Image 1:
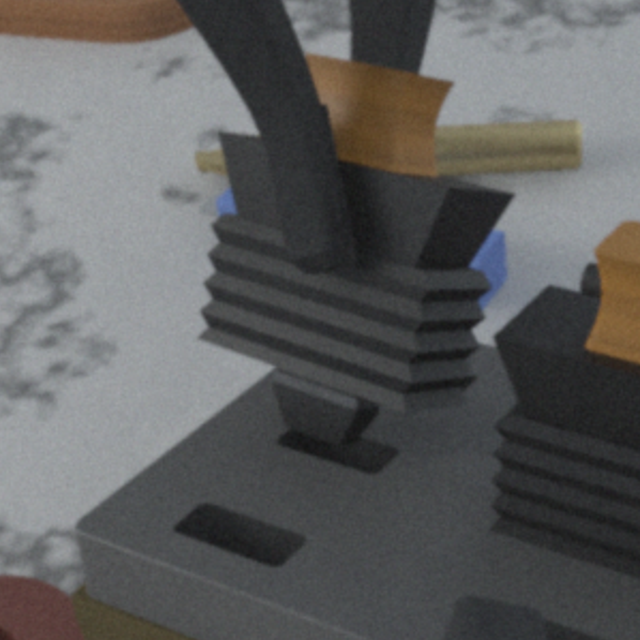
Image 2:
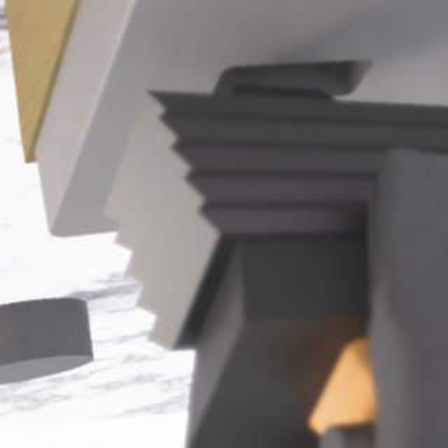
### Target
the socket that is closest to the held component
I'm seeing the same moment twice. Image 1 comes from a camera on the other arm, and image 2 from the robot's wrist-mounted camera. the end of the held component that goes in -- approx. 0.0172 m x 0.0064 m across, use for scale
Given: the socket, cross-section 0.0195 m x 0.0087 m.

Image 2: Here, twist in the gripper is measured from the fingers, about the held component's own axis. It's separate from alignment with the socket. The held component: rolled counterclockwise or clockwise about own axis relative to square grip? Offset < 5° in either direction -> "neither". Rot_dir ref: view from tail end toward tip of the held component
Clockwise
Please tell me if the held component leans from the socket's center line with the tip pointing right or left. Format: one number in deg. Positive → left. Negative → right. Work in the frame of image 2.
9
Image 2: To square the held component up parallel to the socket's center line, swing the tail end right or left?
Left
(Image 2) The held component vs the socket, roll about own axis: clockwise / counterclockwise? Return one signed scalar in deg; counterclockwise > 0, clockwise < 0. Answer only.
-8
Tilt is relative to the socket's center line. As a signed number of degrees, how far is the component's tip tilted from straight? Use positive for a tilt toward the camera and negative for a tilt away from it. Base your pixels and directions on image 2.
-19°
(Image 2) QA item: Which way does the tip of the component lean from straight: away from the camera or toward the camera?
The tip leans 19° away from the camera.
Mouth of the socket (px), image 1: (337, 446)
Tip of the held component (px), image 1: (319, 434)
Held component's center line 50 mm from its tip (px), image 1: (372, 110)
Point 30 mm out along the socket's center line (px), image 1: (330, 274)
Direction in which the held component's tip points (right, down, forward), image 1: [-0.18, 0.92, 0.35]
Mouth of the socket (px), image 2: (291, 81)
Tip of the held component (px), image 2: (272, 100)
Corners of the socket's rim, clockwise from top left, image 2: (224, 66), (376, 58), (352, 95), (205, 105)
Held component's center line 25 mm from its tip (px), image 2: (351, 247)
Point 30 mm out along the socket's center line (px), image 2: (358, 314)
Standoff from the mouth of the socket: 1.9 mm
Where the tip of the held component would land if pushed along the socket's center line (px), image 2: (268, 86)
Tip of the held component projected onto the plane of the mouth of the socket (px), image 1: (320, 444)
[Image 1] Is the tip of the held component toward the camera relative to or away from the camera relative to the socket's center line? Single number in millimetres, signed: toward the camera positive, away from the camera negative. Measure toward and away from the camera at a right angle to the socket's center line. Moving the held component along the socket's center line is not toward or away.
-0.8
